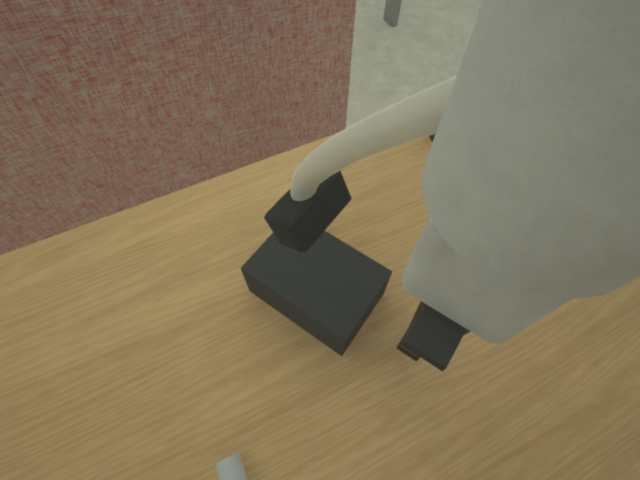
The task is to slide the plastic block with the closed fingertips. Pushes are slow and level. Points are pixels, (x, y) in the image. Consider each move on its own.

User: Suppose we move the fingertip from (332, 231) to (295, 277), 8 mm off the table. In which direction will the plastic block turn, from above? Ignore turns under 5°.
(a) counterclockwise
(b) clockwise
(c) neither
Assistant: a

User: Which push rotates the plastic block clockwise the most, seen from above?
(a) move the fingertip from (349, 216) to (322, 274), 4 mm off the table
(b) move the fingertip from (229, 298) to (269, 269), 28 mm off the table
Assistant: (b)

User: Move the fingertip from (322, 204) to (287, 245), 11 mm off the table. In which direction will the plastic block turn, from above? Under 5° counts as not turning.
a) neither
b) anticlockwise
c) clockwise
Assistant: b
